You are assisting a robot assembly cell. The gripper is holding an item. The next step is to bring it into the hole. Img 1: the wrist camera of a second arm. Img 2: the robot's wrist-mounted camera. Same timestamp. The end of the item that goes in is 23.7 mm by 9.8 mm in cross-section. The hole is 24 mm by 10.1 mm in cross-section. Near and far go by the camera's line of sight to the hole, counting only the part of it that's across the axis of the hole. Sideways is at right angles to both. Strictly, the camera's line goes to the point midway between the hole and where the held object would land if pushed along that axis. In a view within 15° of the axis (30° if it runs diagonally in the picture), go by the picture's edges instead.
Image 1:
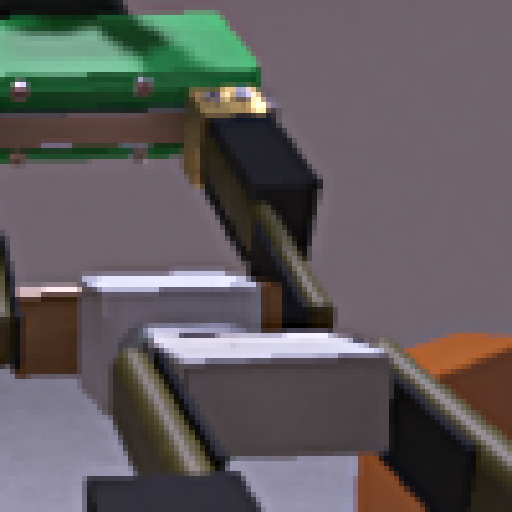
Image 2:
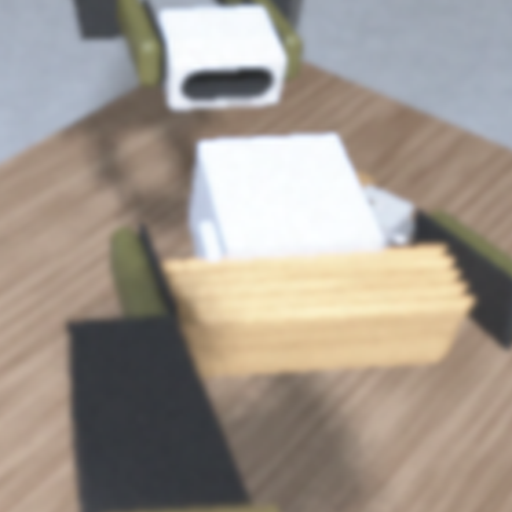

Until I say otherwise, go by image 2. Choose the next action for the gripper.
It's lined up and straight, so guide it straight in.
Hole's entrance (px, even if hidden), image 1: [237, 379]
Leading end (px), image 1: [194, 356]
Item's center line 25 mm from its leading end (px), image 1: [163, 339]
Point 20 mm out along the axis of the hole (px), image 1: [204, 361]
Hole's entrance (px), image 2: [227, 84]
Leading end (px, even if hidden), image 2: [250, 154]
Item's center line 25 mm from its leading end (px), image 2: [276, 232]
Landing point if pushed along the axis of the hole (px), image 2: [227, 84]
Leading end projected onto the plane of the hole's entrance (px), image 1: [237, 380]
